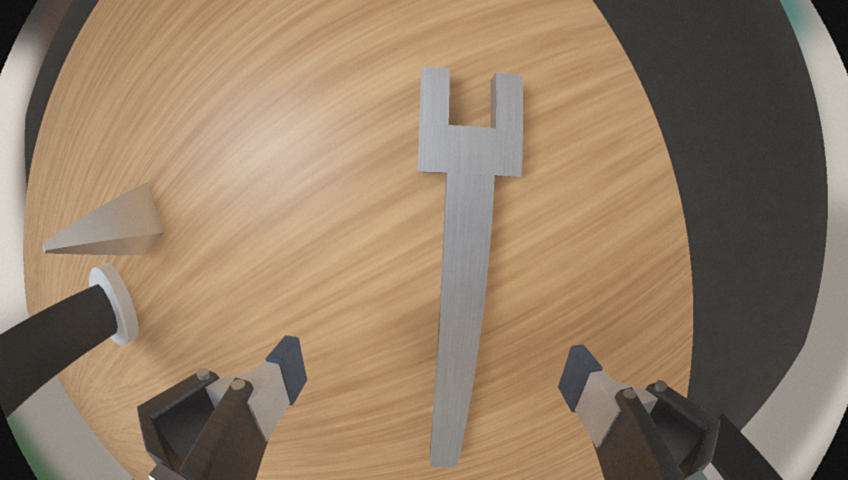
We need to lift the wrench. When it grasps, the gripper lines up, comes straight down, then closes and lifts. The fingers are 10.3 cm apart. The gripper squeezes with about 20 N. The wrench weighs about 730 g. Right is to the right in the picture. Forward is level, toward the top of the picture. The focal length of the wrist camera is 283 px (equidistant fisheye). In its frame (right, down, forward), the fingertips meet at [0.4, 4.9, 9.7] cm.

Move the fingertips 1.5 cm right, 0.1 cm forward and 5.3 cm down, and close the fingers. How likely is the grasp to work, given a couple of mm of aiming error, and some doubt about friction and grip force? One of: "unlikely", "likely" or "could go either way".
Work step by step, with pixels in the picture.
Open fingertips: [367, 303] and [550, 307]
Their height above the table: 0.9 cm
Way in: clear.
The fingers overlap it by 0.4 cm from their tips.
Width at the pads: 2.2 cm
Once gripped, the pads press on it head-on.
Weight: about 730 g
Center of mass: [460, 307], 0.1 cm horizontally from the middle of where it's gripped
The pads can hold that.
Answer: likely

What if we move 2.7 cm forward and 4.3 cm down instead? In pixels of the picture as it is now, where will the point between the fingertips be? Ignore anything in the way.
[435, 267]

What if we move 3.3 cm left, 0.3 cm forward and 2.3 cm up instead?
[329, 404]

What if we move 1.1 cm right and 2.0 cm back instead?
[461, 407]

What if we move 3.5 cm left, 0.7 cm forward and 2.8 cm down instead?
[357, 317]

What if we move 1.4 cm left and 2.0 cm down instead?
[402, 342]

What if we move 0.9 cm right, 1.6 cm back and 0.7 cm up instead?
[457, 414]

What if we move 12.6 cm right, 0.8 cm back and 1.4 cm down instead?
[662, 338]

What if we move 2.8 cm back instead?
[434, 421]
